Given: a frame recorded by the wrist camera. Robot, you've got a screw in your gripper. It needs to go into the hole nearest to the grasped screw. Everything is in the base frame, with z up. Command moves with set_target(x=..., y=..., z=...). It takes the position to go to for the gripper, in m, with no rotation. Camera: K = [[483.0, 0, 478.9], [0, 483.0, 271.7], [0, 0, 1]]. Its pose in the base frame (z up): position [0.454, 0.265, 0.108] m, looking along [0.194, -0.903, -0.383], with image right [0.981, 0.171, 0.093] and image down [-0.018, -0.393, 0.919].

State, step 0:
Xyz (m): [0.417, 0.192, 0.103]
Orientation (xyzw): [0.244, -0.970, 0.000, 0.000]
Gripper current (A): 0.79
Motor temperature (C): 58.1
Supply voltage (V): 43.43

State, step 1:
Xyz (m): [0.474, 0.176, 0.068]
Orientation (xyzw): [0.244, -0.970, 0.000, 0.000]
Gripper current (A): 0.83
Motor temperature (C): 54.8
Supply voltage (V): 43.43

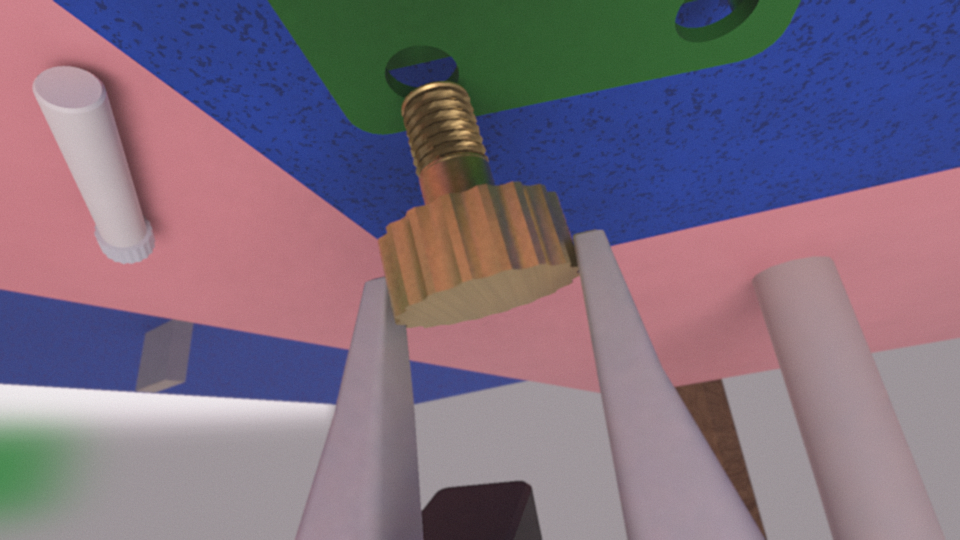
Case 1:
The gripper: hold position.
set_target(x=0.474, y=0.176, z=0.068)
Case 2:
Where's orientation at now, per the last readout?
[0.244, -0.970, 0.000, 0.000]
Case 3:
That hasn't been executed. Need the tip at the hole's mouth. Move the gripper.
set_target(x=0.471, y=0.180, z=0.064)
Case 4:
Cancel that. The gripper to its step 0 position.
set_target(x=0.417, y=0.192, z=0.103)
